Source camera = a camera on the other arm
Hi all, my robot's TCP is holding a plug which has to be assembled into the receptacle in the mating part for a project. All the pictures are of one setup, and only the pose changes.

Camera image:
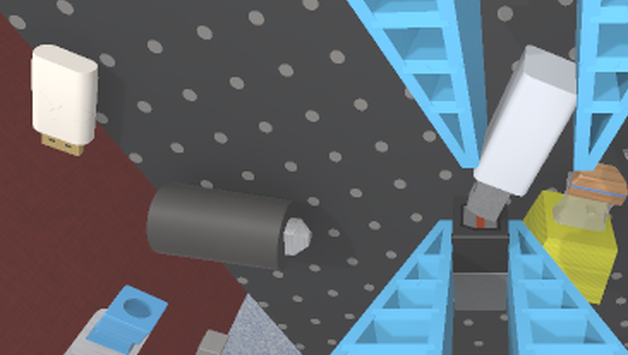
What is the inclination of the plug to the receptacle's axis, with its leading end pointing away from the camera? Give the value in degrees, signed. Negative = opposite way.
0
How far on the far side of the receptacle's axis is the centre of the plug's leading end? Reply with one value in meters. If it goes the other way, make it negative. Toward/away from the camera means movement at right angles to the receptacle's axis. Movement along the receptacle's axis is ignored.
0.001
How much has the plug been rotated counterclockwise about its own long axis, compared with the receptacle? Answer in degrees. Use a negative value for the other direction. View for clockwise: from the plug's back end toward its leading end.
-7
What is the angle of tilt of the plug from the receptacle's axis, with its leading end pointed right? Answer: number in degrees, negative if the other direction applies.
-20
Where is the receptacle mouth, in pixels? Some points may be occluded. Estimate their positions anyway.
(480, 215)

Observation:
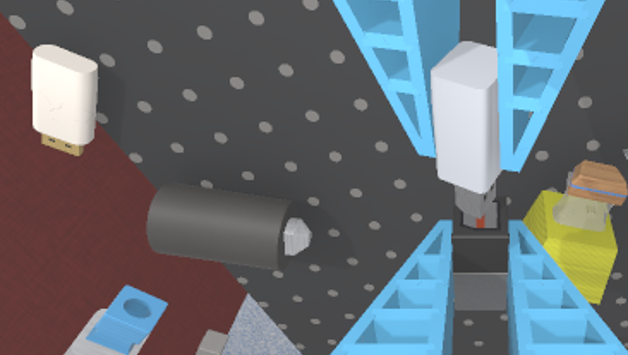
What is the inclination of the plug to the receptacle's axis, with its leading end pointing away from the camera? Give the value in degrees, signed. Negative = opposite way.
4
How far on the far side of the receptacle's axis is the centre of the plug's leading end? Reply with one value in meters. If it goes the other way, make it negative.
0.003
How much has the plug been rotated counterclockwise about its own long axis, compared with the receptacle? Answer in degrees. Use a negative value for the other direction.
-27
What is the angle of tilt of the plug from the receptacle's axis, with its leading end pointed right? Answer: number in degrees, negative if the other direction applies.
0
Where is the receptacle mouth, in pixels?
(480, 215)

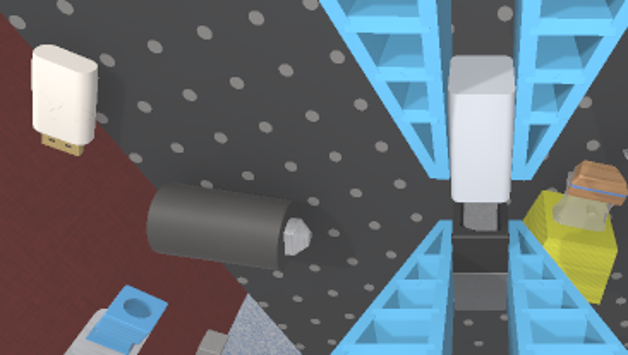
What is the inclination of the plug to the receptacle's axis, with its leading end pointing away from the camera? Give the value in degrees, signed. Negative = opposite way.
1
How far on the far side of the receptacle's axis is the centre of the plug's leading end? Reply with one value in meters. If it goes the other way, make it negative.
-0.001
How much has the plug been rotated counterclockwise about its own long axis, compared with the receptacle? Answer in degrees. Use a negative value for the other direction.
0
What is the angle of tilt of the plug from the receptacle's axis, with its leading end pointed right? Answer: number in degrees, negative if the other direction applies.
0
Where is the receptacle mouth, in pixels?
(480, 215)

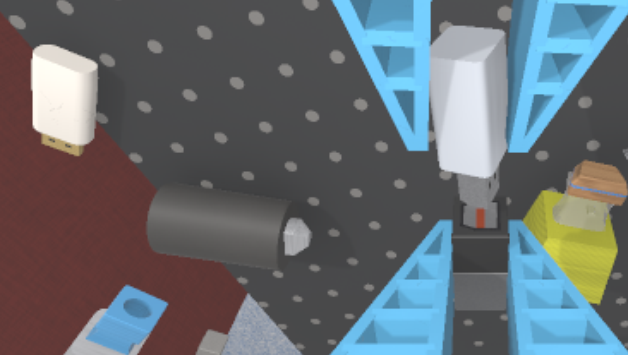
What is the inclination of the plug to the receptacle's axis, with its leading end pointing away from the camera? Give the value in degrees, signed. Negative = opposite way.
0
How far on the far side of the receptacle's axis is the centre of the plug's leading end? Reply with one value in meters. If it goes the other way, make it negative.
0.002
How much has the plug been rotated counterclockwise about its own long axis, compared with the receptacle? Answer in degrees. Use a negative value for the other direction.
-21
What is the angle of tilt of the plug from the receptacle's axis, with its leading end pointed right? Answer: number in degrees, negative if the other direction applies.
4
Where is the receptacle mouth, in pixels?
(480, 215)

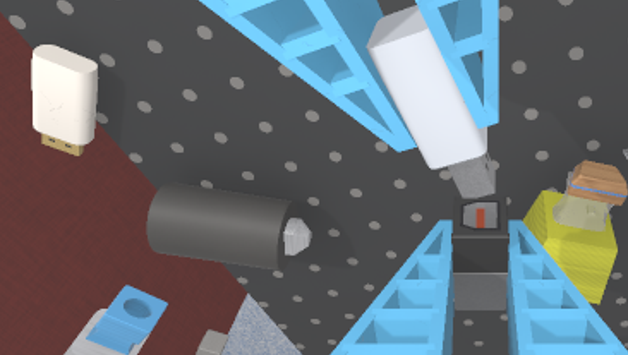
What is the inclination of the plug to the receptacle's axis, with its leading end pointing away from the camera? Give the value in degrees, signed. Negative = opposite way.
-2
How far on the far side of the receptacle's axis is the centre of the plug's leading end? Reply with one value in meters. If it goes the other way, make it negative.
-0.004
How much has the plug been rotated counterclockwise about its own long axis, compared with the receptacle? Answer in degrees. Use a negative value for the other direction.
0
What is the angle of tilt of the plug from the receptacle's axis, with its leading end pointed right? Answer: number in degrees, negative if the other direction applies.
20
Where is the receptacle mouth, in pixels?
(480, 215)
